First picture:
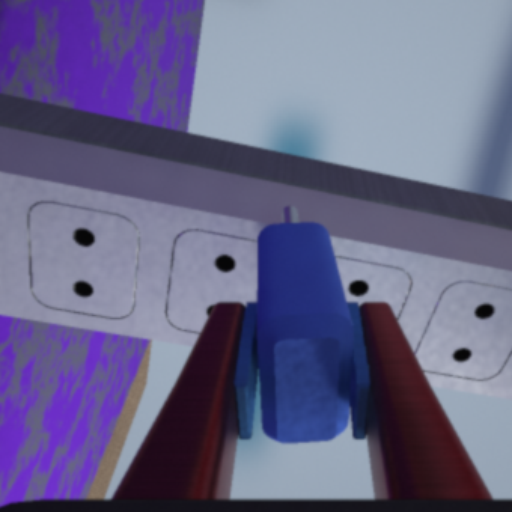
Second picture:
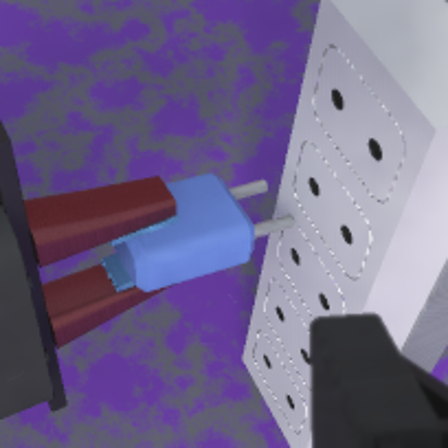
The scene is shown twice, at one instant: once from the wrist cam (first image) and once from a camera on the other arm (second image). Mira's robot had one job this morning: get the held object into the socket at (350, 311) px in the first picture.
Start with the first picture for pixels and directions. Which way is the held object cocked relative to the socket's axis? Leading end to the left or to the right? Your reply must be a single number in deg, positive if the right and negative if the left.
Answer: -4.7

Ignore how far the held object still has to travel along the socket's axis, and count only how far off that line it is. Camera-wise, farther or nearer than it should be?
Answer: Nearer

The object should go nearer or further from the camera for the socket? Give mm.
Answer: Further, 28 mm.

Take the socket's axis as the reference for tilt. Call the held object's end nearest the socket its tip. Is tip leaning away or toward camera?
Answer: away

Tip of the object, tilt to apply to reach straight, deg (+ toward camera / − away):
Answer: 2.0°

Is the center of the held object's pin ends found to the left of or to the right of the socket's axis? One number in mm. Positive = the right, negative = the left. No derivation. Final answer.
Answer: -17

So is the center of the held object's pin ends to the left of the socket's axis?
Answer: Yes

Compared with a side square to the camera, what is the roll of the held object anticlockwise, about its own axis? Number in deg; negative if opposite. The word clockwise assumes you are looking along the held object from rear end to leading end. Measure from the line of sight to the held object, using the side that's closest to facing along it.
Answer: -4.9

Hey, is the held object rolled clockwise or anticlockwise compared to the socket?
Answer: Anticlockwise

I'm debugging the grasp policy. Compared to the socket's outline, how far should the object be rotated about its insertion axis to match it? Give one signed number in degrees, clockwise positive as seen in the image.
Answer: 12.7°
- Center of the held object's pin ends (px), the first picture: (289, 242)
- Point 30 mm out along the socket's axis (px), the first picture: (359, 386)
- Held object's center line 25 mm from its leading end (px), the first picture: (295, 293)
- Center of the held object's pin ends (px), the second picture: (278, 202)
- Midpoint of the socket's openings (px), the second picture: (330, 210)
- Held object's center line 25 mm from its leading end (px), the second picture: (211, 221)
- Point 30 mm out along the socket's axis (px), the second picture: (242, 244)
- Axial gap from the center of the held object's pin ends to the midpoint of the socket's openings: 2 mm
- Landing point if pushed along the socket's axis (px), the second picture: (283, 200)
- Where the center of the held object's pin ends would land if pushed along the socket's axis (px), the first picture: (290, 238)

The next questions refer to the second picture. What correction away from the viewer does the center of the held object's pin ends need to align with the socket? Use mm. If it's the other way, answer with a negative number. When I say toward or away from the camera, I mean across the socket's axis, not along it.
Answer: -32
